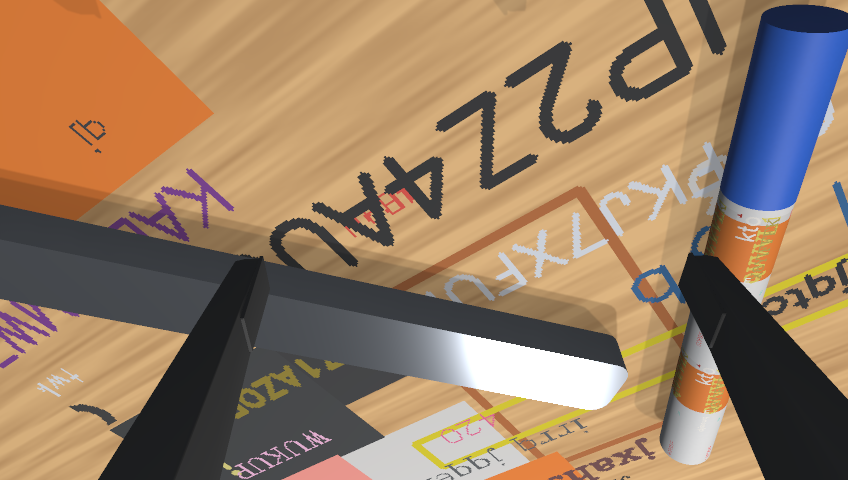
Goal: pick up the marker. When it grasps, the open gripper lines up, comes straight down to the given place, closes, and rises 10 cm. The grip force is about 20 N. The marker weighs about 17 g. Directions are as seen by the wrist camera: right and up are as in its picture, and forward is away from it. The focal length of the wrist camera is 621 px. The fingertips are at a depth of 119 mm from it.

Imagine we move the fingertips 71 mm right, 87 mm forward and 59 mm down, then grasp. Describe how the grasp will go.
It's held firmly, and lifts cleanly.
